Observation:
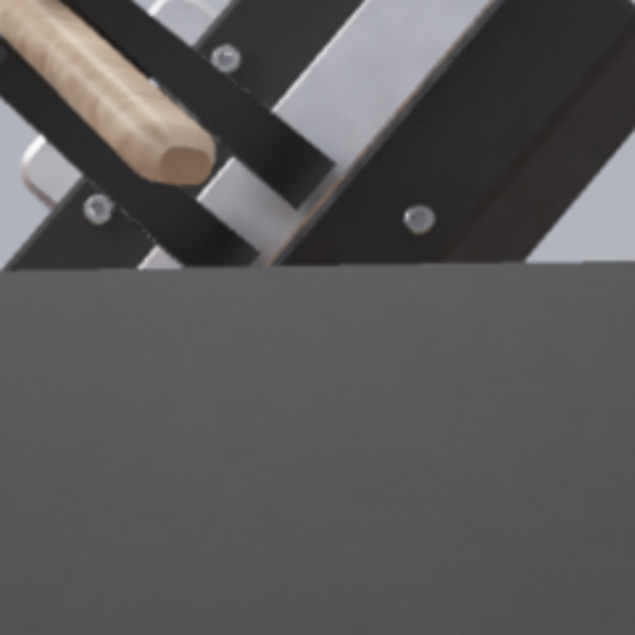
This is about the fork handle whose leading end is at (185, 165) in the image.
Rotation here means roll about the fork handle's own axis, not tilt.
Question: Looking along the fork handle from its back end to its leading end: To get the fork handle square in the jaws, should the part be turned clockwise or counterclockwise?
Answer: counterclockwise

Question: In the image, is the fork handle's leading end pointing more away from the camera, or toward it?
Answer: toward
